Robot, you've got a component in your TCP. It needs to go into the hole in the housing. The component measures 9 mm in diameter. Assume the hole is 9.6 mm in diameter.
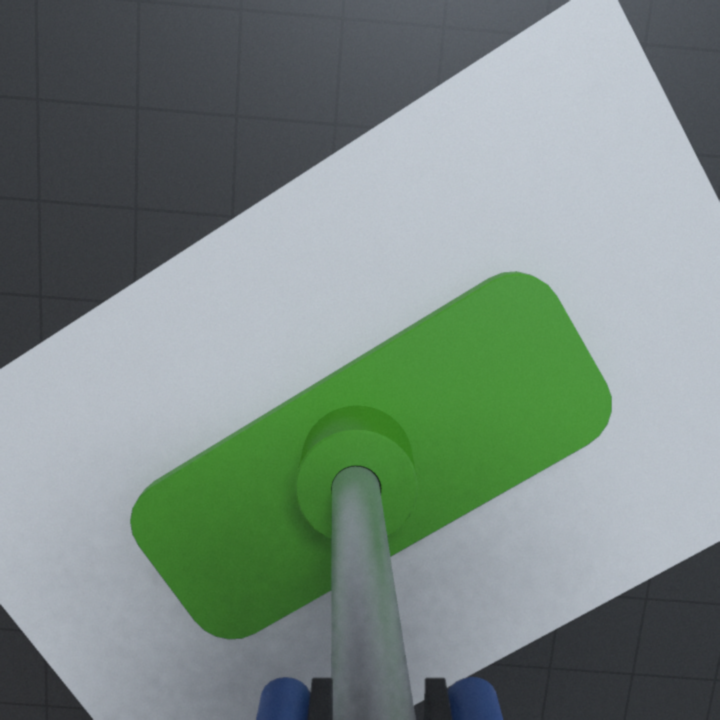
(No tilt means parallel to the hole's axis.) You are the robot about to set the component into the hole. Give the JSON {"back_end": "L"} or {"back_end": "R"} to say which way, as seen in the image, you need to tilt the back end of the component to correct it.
{"back_end": "L"}
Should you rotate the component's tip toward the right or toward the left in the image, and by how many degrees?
Toward the right, 2°
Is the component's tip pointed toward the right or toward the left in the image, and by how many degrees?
Toward the left, 2°
